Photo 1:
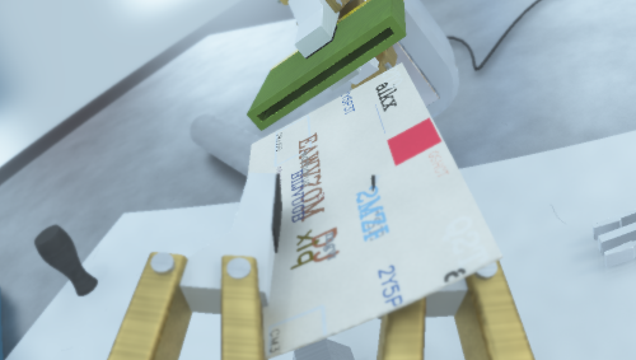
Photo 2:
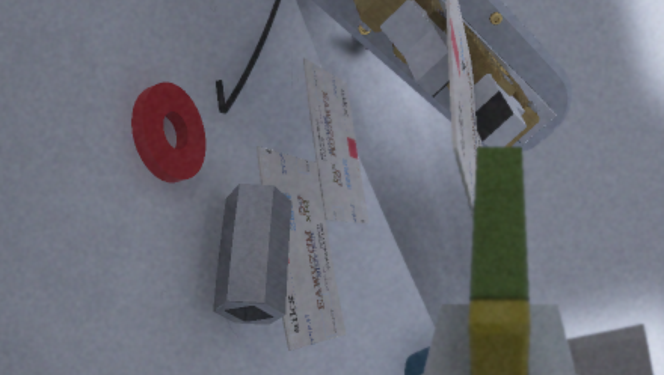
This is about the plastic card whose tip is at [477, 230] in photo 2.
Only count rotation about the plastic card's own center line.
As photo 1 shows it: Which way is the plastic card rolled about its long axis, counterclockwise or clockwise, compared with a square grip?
Counterclockwise
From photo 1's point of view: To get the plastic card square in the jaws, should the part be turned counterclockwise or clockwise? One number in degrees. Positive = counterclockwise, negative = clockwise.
-30
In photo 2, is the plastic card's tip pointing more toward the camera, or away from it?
Toward
